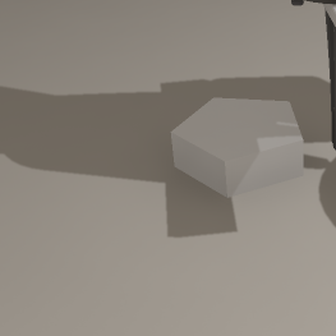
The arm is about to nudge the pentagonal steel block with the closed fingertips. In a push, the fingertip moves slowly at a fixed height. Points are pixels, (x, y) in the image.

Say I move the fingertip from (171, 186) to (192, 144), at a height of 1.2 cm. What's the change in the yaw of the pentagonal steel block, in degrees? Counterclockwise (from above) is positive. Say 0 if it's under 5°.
-19
